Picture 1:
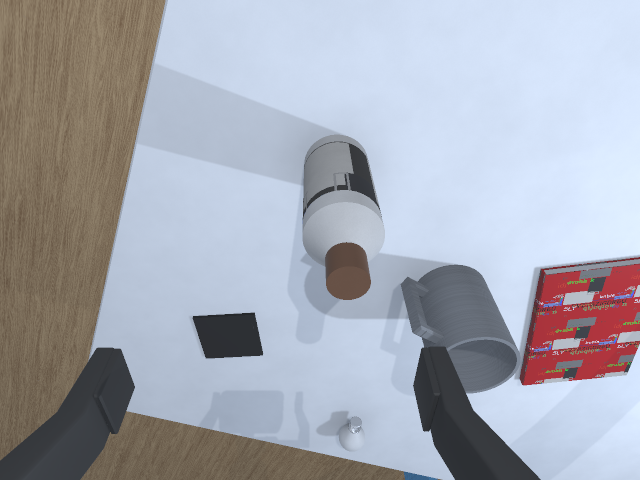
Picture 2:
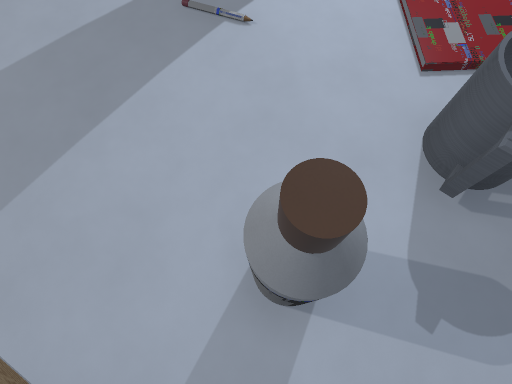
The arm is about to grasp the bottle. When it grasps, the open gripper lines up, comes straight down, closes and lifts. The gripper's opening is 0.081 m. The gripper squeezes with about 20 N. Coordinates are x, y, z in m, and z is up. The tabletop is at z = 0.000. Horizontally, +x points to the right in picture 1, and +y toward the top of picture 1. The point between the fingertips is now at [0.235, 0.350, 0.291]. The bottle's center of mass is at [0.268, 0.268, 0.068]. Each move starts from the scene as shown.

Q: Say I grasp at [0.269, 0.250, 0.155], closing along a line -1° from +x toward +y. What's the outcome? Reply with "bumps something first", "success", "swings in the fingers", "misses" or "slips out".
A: slips out

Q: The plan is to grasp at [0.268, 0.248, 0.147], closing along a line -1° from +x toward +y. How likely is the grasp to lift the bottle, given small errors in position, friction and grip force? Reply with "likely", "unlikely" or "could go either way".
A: unlikely

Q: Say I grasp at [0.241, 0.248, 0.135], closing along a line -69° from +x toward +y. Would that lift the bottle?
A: No

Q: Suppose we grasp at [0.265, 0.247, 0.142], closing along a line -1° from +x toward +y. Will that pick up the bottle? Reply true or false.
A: false

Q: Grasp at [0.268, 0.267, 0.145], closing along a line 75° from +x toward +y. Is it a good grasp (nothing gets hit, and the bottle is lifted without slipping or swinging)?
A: Yes

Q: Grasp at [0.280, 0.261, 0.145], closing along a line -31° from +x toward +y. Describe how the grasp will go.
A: It's held firmly, and lifts cleanly.

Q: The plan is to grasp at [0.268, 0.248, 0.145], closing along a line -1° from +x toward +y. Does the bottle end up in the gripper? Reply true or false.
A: false

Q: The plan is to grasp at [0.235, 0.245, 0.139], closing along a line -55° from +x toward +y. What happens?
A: The fingers miss it, and close on air.
